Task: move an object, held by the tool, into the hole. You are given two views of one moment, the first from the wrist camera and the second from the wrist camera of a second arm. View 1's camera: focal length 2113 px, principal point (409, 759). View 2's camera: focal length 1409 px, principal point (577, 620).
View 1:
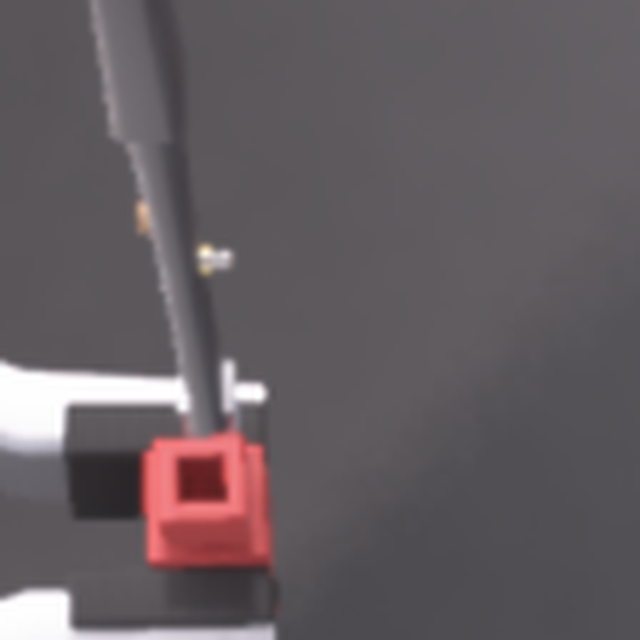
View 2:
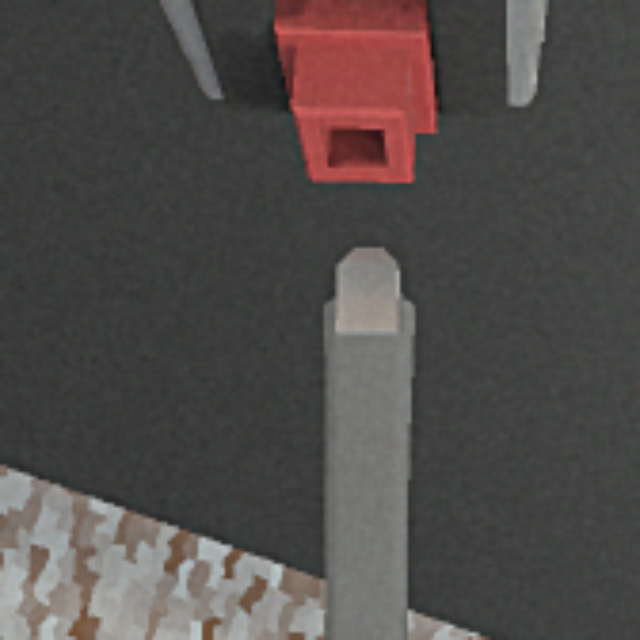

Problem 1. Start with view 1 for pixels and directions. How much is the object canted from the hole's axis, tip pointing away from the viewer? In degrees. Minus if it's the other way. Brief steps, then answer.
Tip at (214, 427)
50 mm back along its center line: (150, 100)
If it were straight, that would be at (156, 125)
The difference has a component of 25.7 px away from the viewer
At about 13.36 px/mm, that's 25.7 / 13.36 = 1.9 mm
Its tail end leans asin(1.9 / 50) = 2° that way, so its tip points toward the viewer
Answer: -2

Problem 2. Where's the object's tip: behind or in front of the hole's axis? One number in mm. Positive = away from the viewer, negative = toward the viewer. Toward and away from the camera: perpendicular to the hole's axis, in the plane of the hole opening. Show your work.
View 1: tip at (214, 427), hole at (201, 478)
View 2: tip at (370, 254), hole at (354, 150)
Let g be the gap along the axis, d the offset away from view 1's camera, and s the offset to the right in view 1
s ≈ 2.1 mm
In view 1 it looks 4.2 mm out along the axis: 0.38 g + 0.92 d - 0.01 s = 4.2
In view 2 it looks 7.5 mm out along the axis: 0.78 g - 0.18 d + 0.59 s = 7.5
Solving: g = 8.3 mm, d = 1.2 mm
Answer: 1.2
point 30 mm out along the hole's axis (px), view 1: (169, 335)
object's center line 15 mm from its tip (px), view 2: (368, 428)
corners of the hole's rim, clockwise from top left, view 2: (319, 128), (382, 129), (388, 170), (327, 169)
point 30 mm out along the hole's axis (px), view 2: (332, 502)
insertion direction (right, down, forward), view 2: [0.00, -0.94, 0.35]
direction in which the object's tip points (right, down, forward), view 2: [-0.04, -0.94, 0.35]
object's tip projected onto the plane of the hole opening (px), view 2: (375, 166)
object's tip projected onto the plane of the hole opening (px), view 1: (220, 463)

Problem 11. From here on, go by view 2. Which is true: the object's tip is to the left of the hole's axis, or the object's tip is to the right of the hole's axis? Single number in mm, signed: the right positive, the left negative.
1.7

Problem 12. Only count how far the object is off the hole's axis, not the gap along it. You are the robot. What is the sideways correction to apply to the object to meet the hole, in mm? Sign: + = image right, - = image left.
-1.7 mm
